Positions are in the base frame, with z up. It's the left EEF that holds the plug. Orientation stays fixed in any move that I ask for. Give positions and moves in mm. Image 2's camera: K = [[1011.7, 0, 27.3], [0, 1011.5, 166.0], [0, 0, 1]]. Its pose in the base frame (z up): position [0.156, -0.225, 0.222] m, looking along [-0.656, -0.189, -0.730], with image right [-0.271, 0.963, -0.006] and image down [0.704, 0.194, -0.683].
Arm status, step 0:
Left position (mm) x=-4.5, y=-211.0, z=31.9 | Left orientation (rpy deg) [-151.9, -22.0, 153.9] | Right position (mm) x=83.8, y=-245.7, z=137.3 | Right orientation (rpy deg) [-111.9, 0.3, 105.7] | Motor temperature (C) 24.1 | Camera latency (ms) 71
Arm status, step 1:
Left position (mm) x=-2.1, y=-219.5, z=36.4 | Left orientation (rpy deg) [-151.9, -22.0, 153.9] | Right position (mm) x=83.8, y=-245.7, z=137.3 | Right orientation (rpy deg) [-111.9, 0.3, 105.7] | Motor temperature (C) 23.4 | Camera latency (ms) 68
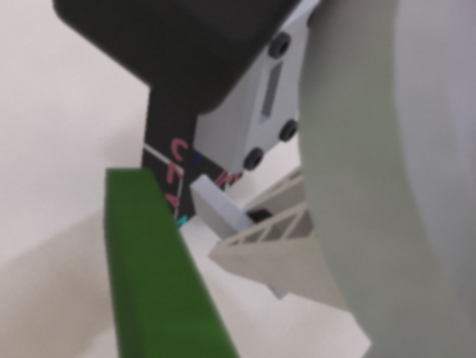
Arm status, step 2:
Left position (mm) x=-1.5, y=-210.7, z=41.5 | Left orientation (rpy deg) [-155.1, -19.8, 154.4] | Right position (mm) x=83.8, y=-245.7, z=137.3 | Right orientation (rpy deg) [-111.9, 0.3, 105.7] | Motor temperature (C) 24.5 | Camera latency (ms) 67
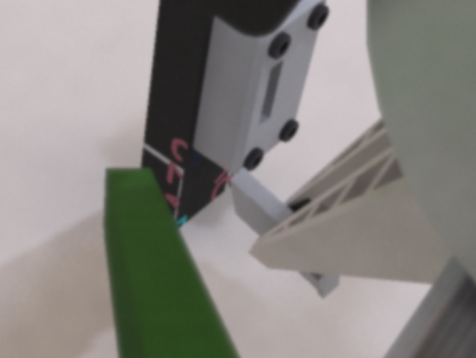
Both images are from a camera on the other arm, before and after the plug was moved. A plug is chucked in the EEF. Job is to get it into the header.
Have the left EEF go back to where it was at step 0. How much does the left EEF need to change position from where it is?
x=-3.0, y=-0.3, z=-9.6
